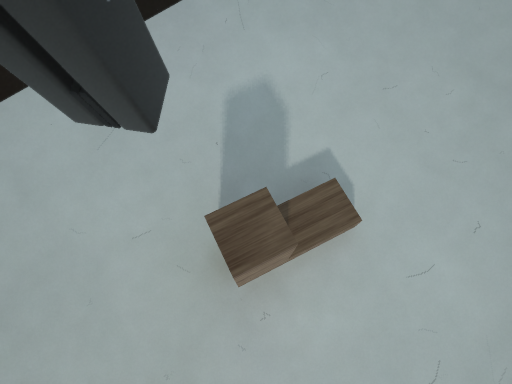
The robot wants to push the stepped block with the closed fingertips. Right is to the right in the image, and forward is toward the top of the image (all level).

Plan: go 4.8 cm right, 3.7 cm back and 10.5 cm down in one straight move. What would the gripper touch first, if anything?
The stepped block
